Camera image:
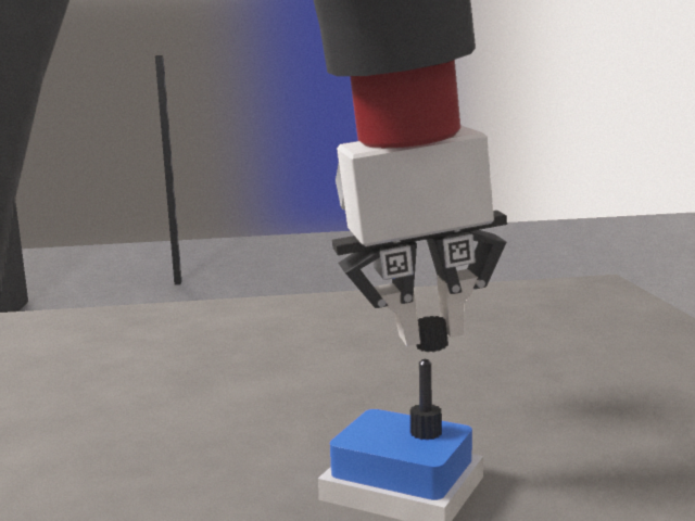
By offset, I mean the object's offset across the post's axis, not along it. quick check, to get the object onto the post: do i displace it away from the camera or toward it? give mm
toward the camera, 5 mm

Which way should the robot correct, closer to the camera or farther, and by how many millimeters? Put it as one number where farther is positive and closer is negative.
-5 mm

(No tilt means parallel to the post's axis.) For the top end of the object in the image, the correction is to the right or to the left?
right

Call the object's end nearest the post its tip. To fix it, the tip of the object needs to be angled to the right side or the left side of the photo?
It needs to be angled to the left side.

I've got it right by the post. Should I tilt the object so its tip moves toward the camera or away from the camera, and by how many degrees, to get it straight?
Tip toward the camera, 4°

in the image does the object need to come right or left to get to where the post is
left

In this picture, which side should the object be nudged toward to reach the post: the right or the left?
It should be nudged toward the left.
